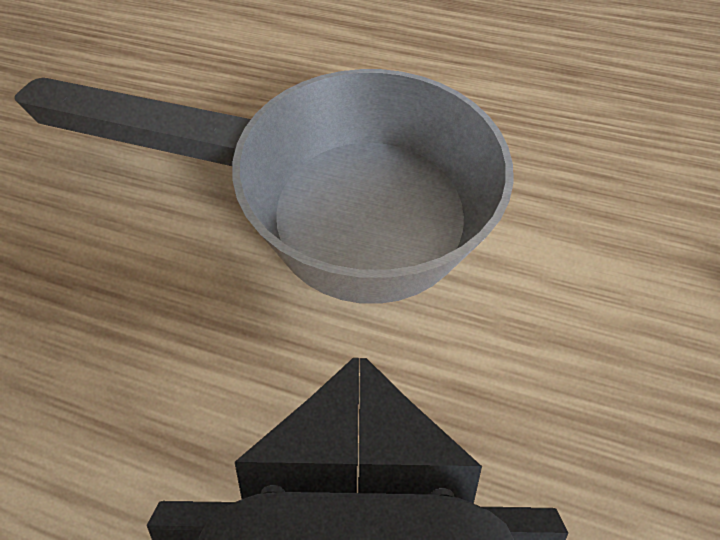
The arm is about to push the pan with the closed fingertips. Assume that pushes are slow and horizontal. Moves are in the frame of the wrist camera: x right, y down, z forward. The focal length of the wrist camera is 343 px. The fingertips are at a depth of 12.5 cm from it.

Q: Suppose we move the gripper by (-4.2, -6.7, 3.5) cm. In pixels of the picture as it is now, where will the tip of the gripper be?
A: (269, 206)

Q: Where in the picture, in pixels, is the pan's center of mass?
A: (351, 189)

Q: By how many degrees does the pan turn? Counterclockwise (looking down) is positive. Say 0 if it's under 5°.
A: -24

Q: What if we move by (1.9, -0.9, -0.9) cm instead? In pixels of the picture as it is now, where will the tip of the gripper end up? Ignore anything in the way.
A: (415, 352)

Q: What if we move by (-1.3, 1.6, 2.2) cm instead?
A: (329, 394)

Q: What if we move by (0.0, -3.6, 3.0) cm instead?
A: (359, 273)

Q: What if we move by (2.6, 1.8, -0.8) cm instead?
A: (436, 432)

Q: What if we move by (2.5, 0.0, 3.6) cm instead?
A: (413, 348)
